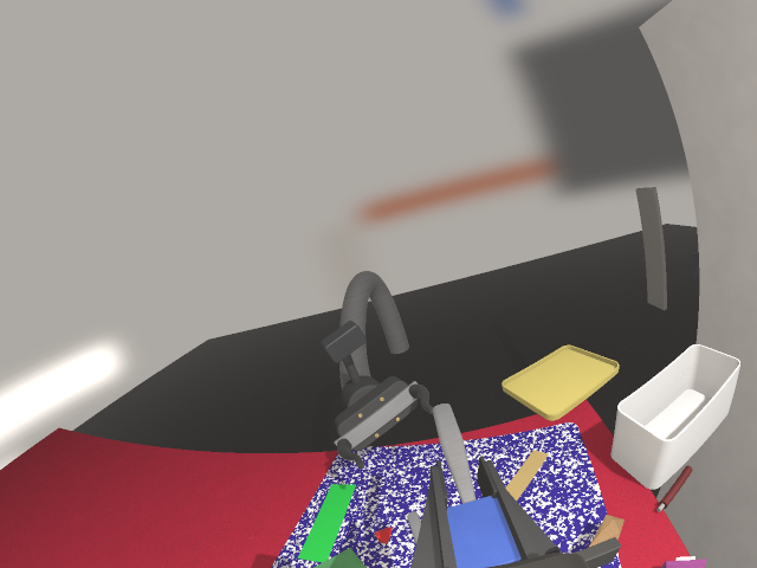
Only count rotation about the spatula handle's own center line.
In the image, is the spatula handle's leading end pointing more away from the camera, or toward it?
Away
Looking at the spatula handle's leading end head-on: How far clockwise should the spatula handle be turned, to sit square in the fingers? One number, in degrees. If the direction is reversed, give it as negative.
-13
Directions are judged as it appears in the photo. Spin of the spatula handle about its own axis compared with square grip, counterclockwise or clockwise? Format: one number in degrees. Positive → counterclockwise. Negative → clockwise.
13
